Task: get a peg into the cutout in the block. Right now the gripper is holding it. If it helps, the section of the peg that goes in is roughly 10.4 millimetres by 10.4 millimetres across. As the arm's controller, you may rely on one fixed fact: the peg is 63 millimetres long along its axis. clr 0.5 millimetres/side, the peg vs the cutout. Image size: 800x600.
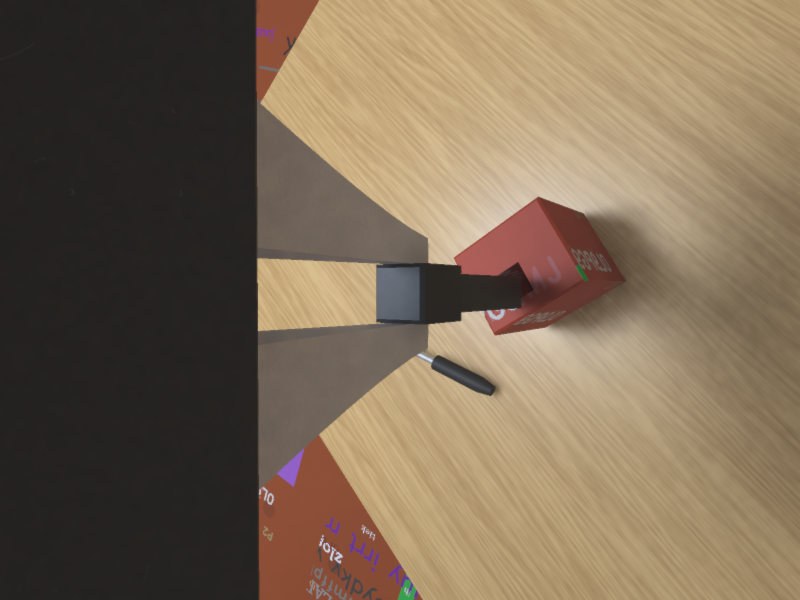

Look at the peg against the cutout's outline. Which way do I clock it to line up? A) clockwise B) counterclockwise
B
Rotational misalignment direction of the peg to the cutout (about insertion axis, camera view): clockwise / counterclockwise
clockwise
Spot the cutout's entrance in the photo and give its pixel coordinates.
[512, 284]
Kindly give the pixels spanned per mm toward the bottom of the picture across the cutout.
2.9
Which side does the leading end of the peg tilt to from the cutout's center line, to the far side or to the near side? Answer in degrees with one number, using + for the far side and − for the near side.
0
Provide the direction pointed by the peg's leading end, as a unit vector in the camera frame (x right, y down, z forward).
[0.57, -0.02, 0.82]
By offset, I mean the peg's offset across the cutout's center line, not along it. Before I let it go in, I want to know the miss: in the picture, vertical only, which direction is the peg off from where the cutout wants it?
Down
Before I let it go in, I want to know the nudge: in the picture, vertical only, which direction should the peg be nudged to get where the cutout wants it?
Up
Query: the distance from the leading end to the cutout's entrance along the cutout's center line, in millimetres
9.4 mm
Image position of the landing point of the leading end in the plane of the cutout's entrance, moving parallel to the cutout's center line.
[518, 292]
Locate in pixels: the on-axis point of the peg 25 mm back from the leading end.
[472, 292]
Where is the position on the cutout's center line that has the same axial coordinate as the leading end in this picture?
[501, 284]
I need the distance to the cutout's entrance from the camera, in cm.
19.9 cm
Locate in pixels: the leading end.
[507, 292]
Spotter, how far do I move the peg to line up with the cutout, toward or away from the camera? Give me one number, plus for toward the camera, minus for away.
-2.1 mm
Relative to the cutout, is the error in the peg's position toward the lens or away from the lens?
Toward the lens
